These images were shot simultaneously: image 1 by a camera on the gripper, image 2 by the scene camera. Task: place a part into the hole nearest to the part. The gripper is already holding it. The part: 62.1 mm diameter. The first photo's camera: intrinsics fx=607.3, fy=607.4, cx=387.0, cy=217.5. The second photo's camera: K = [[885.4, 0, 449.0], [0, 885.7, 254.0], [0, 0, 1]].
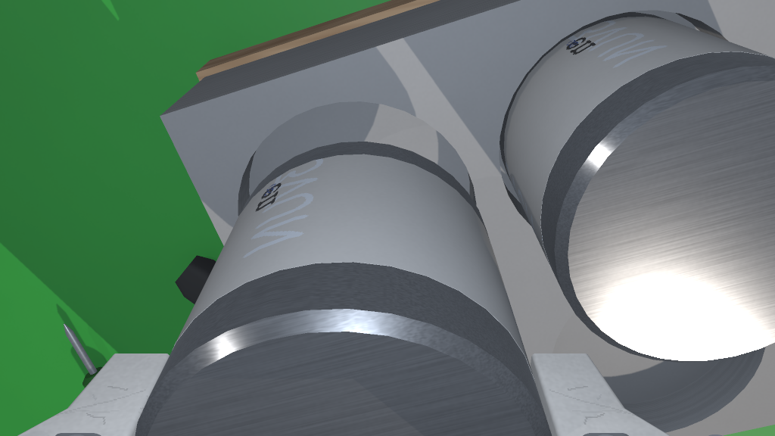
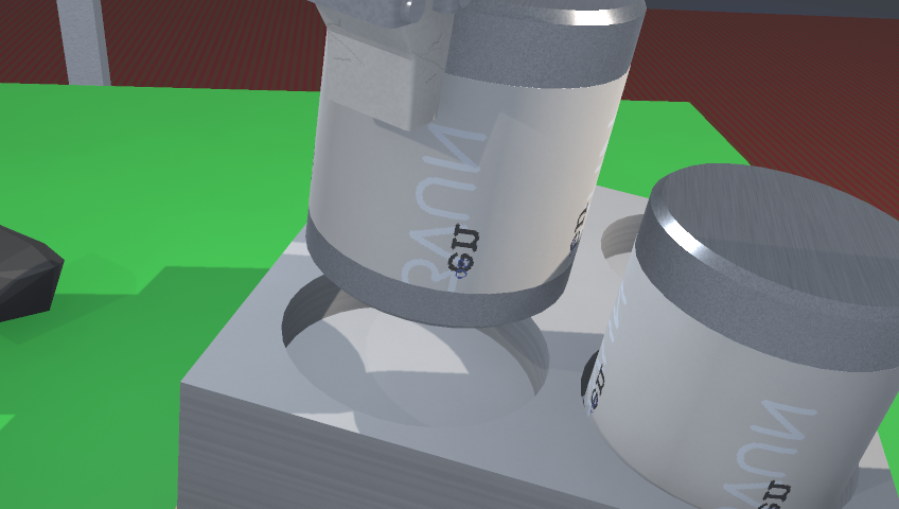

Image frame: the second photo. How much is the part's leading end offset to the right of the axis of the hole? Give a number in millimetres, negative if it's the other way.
0.9

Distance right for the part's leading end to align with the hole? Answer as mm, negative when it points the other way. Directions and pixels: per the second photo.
-0.9

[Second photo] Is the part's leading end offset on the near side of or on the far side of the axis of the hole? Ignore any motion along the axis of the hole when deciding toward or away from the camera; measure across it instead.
Far side

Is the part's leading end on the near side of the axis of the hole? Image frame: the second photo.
No
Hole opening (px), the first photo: [357, 218]
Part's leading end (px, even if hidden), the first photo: [361, 258]
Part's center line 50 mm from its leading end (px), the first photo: [350, 404]
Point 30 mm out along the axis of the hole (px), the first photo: [351, 274]
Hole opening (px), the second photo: [417, 334]
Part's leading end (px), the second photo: [437, 254]
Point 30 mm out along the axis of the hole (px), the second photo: [438, 230]
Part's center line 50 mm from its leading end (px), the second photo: [477, 50]
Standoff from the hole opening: 22.4 mm
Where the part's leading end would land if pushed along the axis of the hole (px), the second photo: [422, 330]
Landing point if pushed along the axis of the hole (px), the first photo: [364, 218]
